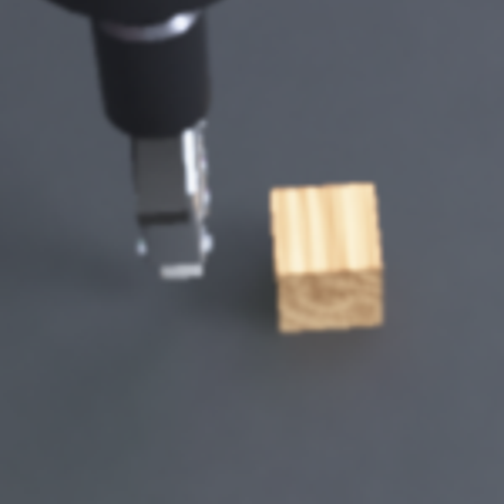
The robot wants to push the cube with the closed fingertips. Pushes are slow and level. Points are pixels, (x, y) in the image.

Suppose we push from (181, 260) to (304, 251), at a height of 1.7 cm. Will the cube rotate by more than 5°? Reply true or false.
false
